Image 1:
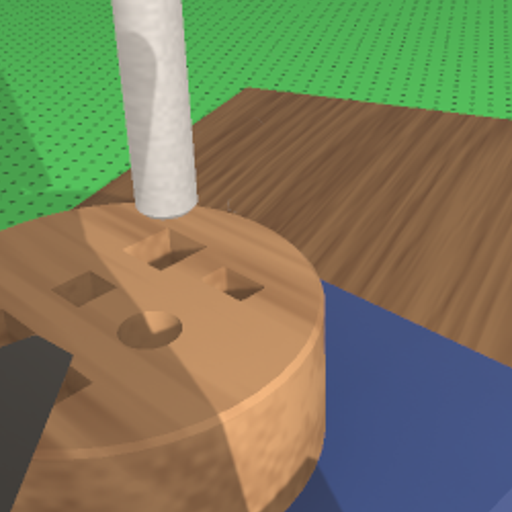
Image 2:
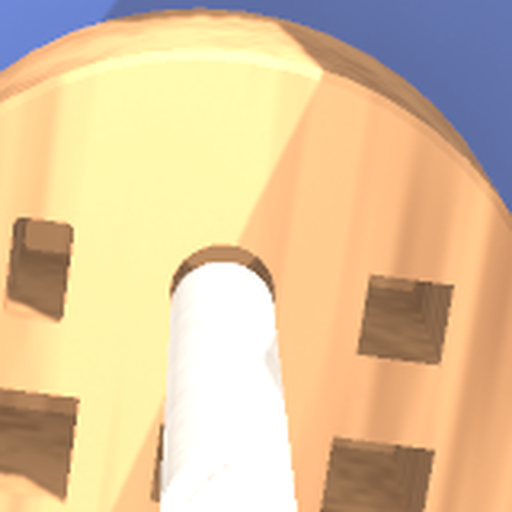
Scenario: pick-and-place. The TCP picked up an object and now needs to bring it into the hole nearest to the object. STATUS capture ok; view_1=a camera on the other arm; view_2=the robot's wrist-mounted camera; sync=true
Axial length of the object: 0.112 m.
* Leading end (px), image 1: (167, 208)
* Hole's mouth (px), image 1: (149, 329)
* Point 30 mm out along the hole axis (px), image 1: (132, 179)
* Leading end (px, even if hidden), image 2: (221, 308)
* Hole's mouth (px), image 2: (222, 295)
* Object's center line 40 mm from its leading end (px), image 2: (226, 468)
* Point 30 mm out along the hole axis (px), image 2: (226, 388)
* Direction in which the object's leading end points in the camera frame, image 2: [0.01, -0.22, 0.98]
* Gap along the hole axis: 26 mm
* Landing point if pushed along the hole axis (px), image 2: (218, 235)
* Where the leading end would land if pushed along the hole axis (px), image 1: (180, 341)

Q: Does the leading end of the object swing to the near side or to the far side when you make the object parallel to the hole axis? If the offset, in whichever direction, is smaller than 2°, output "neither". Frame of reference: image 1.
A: neither

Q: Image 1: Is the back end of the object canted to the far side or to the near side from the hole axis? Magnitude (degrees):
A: 0°

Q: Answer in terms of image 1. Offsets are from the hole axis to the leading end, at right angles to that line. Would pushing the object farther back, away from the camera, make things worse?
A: No

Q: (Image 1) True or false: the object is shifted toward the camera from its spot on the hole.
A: True

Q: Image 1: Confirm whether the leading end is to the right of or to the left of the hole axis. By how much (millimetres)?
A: Right, 5 mm

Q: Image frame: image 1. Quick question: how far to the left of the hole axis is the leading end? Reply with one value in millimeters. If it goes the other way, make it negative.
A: -5

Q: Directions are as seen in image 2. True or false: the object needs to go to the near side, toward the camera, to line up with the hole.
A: False

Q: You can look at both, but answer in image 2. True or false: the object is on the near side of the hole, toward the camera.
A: True
